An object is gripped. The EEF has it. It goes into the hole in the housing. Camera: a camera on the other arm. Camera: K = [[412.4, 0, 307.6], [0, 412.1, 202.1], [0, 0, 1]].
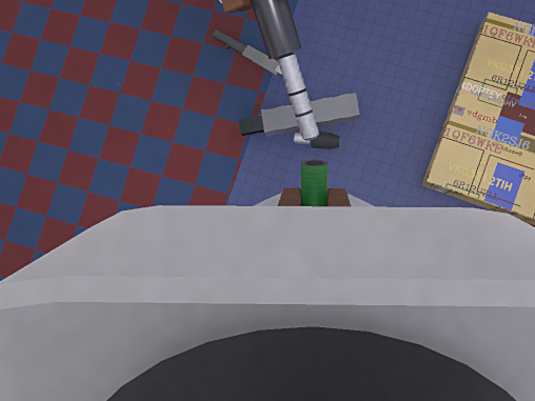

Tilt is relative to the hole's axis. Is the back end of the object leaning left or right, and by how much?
Left, 17°
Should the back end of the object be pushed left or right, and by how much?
Right, 17°
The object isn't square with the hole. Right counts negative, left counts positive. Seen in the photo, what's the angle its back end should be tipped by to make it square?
-17°
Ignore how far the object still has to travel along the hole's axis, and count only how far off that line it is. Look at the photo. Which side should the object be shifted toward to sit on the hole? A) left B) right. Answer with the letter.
B
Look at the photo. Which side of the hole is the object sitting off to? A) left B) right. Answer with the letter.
A
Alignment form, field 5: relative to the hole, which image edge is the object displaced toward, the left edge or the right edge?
Left edge
